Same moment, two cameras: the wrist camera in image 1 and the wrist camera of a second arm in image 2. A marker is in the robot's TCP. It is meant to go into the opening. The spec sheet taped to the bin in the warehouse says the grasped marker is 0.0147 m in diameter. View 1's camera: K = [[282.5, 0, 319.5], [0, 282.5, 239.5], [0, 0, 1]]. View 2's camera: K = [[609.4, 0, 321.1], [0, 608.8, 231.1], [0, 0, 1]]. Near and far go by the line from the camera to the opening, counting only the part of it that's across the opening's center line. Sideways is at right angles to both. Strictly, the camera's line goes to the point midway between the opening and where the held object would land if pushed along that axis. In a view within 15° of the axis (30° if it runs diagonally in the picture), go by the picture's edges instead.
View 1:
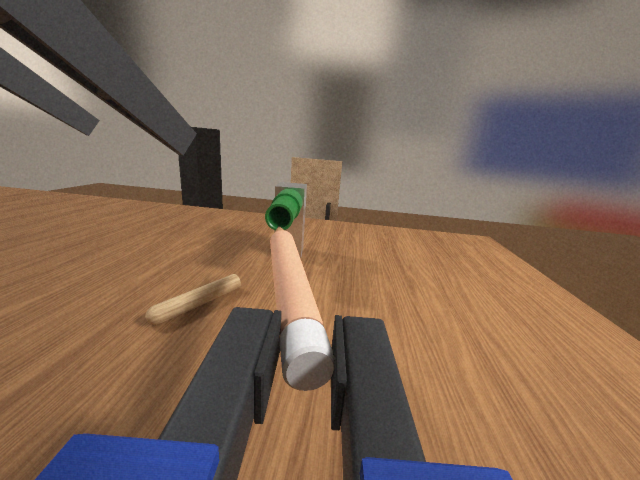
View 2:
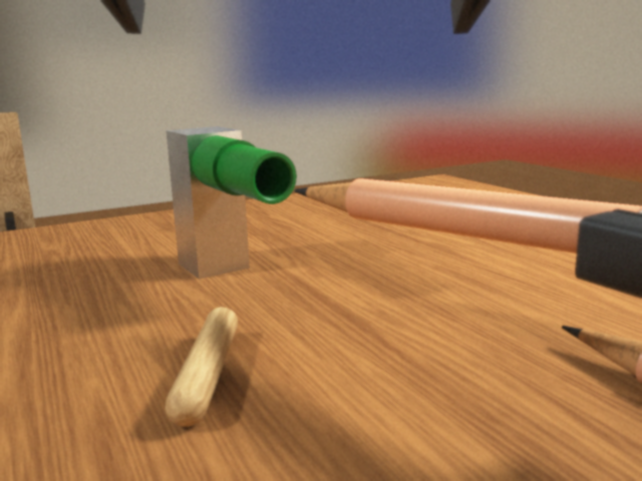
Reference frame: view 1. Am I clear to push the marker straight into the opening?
Not yet. Tilt the marker's rear end 10 degrees left and 8 degrees farther from the camera, pivoting on its leading end. Shift the marker 3.6 mm left and 1.8 mm closer to the camera. Then push it straight in.

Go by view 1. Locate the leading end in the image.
(278, 227)

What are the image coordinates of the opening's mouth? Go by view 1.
(279, 217)

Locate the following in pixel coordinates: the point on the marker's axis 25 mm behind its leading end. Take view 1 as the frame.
(280, 237)

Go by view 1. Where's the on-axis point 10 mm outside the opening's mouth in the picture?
(276, 221)

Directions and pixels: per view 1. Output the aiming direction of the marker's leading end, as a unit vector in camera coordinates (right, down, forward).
[-0.19, -0.31, 0.93]

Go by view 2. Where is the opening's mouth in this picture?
(273, 178)

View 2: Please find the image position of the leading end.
(295, 190)

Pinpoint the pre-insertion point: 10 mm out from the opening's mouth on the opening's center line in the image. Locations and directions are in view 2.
(285, 181)

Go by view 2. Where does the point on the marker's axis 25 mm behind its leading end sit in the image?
(340, 196)

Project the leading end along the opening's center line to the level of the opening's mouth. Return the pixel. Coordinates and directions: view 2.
(279, 185)

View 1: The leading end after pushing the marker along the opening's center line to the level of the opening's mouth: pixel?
(281, 222)

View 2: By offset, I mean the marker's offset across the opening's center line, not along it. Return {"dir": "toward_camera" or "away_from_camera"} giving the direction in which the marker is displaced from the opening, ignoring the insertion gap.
{"dir": "away_from_camera"}
